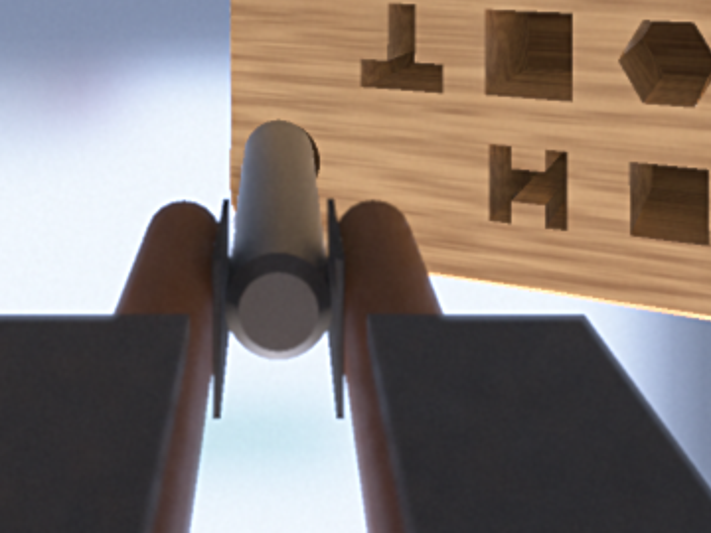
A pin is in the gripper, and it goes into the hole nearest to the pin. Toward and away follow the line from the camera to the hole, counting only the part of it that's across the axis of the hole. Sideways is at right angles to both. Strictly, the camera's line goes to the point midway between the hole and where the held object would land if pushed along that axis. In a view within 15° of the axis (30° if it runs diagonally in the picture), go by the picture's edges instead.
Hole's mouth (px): [286, 159]
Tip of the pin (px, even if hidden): [278, 151]
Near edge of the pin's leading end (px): [299, 139]
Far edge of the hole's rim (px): [258, 172]
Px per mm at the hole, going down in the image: 5.2
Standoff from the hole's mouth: 1.4 cm
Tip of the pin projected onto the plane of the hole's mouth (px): [309, 137]
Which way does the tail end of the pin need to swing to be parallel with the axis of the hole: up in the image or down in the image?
Up
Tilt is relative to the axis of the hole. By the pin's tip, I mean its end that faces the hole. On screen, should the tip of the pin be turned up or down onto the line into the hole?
down
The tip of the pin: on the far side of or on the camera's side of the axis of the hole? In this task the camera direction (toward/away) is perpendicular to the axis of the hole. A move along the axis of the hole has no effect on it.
Camera's side
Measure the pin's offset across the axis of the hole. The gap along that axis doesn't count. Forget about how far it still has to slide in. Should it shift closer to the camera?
No
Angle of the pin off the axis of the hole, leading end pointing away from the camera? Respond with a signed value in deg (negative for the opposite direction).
22.1
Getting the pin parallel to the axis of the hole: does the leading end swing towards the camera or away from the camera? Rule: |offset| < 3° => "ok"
Towards
